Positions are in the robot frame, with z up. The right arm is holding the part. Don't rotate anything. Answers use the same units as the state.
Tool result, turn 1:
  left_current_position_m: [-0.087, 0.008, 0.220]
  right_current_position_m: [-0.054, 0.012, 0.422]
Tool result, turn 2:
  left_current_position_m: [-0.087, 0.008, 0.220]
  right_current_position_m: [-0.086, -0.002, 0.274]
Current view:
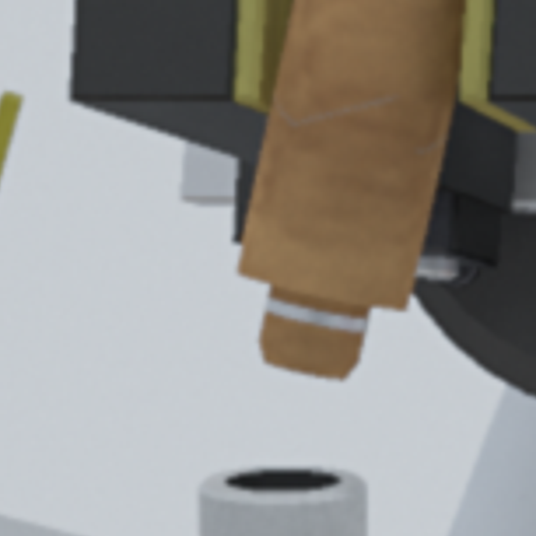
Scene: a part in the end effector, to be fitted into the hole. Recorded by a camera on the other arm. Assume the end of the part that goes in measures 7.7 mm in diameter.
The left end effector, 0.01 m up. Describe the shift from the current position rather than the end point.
[0.000, 0.000, 0.010]
